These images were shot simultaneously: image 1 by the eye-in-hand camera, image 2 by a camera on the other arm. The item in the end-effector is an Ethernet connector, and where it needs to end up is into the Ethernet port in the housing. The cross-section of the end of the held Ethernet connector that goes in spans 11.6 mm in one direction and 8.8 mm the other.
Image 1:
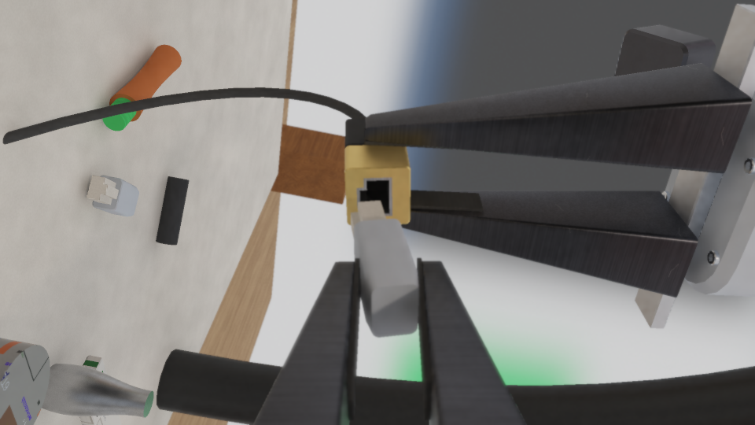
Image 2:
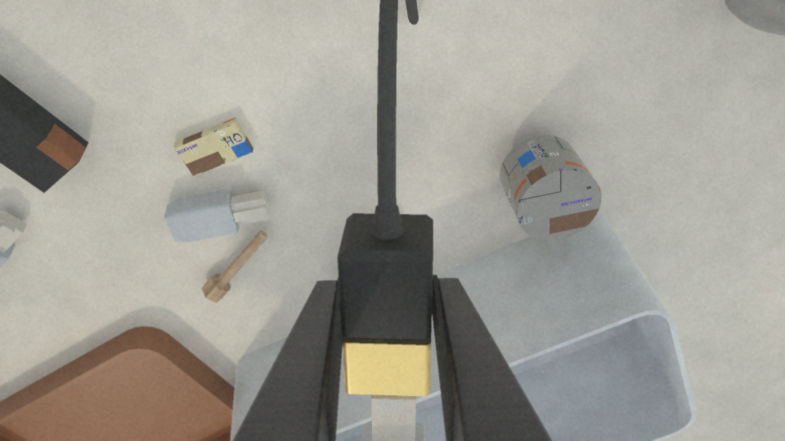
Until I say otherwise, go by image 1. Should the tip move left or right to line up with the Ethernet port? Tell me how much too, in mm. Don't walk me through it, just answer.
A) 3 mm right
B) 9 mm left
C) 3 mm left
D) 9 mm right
A
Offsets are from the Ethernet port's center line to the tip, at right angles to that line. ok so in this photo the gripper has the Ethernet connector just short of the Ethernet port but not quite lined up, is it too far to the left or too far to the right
too far to the left
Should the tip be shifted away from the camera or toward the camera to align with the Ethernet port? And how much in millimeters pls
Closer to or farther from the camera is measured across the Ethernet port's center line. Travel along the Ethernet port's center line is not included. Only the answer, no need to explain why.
Toward, 1 mm
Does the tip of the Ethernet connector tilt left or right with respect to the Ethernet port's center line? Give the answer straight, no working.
Left
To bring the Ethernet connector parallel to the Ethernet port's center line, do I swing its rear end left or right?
Left
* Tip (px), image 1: [369, 217]
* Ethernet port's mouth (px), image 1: [378, 197]
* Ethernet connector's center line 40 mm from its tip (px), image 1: [392, 302]
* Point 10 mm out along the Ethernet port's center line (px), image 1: [379, 214]
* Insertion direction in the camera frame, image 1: [-0.04, -0.52, 0.86]
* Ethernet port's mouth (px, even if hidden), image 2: [389, 368]
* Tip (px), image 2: [394, 390]
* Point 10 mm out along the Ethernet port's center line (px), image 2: [390, 397]
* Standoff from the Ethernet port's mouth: 11 mm
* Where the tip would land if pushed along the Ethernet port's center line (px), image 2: [393, 360]
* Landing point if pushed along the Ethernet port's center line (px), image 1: [368, 200]
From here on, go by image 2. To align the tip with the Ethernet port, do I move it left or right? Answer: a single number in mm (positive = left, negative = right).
1
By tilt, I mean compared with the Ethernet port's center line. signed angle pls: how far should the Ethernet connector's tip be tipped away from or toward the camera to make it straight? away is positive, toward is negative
-6.6°
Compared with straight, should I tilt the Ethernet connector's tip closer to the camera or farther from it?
Closer to the camera.
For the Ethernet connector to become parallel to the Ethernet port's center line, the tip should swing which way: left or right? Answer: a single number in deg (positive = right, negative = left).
-0.8
